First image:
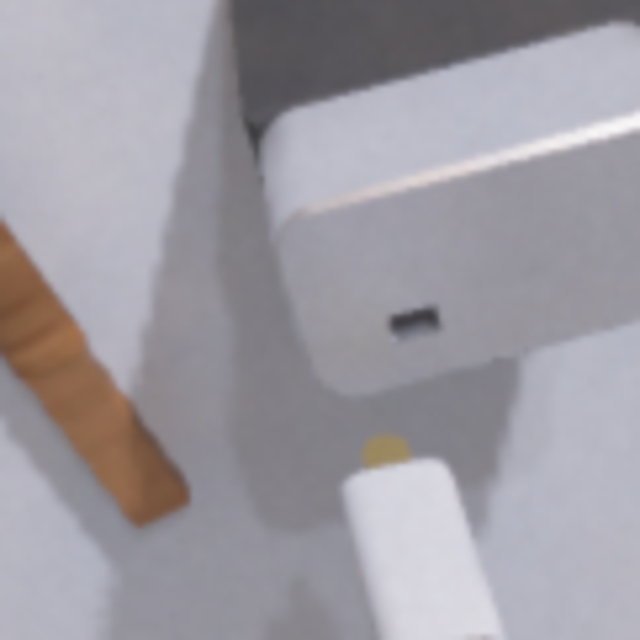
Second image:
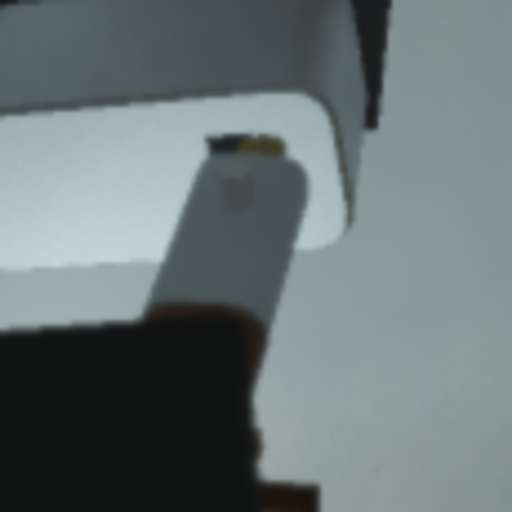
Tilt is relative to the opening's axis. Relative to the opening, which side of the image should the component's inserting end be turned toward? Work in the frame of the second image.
Left
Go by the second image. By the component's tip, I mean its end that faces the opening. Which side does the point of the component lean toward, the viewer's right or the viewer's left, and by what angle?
The viewer's right, 4°
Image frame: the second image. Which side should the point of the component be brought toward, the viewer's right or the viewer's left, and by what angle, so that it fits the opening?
The viewer's left, 4°
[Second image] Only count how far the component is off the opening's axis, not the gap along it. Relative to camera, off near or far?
Near
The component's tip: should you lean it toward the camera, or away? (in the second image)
toward
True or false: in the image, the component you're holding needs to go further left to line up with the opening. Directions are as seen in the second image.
True
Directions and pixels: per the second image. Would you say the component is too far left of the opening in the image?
No
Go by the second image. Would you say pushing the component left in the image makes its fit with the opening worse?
No
